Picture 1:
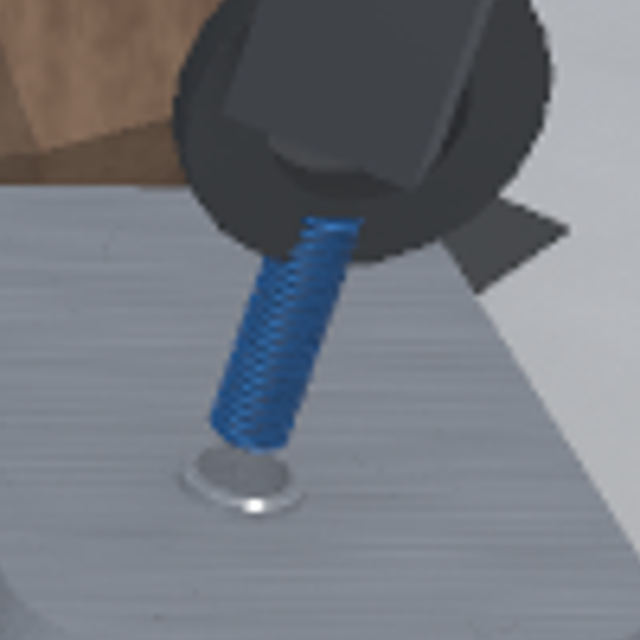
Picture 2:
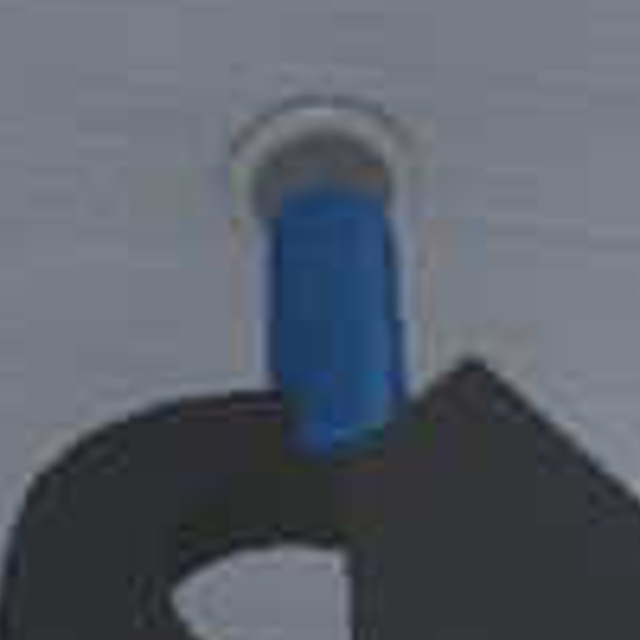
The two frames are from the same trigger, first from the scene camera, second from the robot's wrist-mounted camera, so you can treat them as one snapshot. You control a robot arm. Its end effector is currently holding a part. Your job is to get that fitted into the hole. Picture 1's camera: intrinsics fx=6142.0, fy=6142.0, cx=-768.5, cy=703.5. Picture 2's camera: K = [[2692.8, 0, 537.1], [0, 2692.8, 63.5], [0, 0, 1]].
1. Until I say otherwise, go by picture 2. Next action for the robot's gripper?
Tilt the part's tail end 2° to the right and 6° further from the camera, pivoting on its tip. Shift the part 0.001 m nearer to the camera. Then guide it straight in.
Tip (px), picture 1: (248, 429)
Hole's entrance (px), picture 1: (244, 470)
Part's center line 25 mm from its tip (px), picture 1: (324, 209)
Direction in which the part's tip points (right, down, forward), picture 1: [-0.18, 0.77, 0.61]
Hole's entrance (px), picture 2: (322, 191)
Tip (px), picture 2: (329, 238)
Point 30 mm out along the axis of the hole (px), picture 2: (361, 521)
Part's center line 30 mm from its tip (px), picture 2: (343, 541)
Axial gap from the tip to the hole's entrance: 0.004 m
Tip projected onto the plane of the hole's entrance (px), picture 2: (325, 198)
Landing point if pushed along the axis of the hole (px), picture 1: (239, 467)
